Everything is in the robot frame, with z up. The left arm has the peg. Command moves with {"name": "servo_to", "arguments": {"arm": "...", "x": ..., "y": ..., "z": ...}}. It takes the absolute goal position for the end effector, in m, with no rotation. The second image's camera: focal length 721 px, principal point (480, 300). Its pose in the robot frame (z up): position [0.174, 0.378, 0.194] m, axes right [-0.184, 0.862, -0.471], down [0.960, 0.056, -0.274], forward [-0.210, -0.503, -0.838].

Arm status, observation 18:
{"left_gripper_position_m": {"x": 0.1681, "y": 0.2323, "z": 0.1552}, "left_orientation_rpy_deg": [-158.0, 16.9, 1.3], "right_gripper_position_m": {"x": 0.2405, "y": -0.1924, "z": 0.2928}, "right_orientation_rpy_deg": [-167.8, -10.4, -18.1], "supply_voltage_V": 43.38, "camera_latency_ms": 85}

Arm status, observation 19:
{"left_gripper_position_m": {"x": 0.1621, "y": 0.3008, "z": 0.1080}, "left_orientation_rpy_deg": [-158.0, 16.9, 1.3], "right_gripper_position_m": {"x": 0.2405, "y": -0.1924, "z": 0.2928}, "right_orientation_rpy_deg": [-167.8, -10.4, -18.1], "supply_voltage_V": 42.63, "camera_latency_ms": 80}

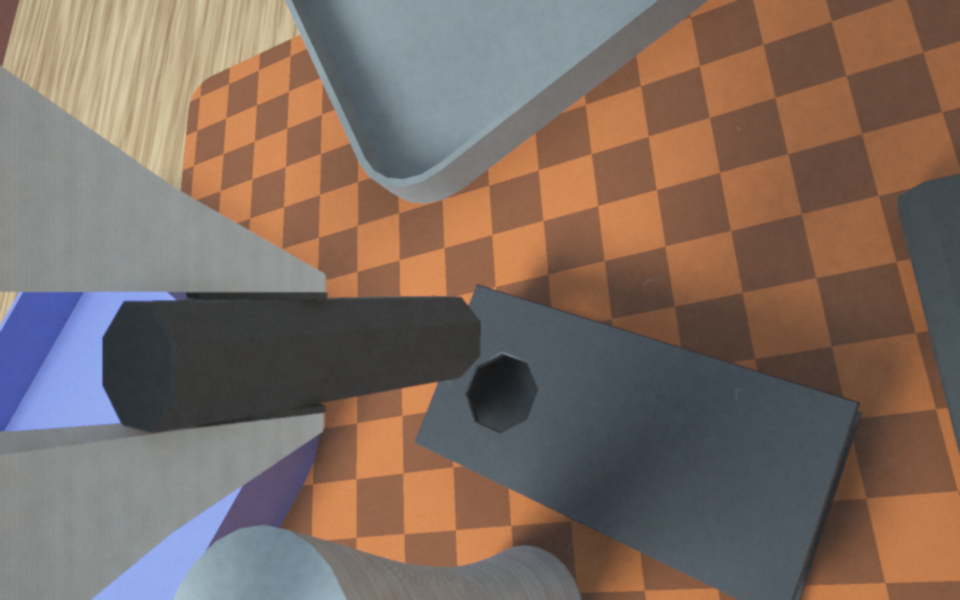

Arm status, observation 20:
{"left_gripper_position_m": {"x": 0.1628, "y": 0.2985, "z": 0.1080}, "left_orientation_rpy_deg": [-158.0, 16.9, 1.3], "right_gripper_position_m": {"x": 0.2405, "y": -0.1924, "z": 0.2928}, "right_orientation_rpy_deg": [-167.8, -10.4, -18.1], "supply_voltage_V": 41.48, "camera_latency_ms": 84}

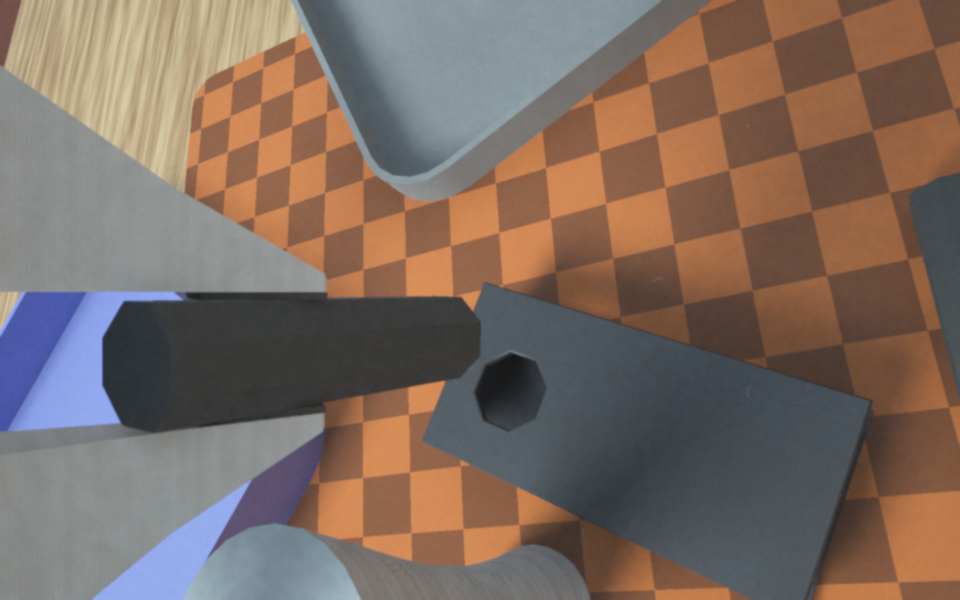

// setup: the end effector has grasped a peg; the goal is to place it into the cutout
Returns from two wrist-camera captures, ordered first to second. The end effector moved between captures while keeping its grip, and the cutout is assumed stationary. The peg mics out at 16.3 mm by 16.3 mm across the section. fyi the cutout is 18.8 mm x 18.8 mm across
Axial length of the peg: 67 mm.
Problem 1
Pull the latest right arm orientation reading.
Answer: [-167.8, -10.4, -18.1]

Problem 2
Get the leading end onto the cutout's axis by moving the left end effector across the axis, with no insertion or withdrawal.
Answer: {"name": "servo_to", "arguments": {"arm": "left", "x": 0.1674, "y": 0.2925, "z": 0.1080}}

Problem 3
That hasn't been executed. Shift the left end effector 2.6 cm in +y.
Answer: {"name": "servo_to", "arguments": {"arm": "left", "x": 0.1628, "y": 0.3245, "z": 0.1080}}
